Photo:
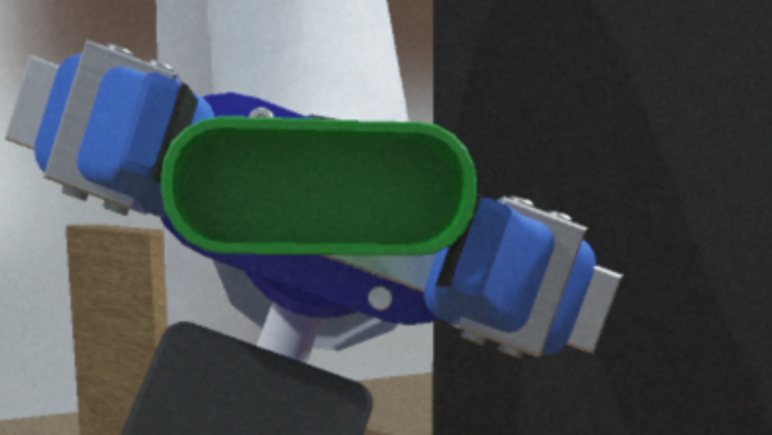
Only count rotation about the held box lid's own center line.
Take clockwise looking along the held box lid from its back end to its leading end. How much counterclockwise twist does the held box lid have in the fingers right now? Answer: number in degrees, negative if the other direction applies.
-19.1
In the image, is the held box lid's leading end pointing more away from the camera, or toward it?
toward
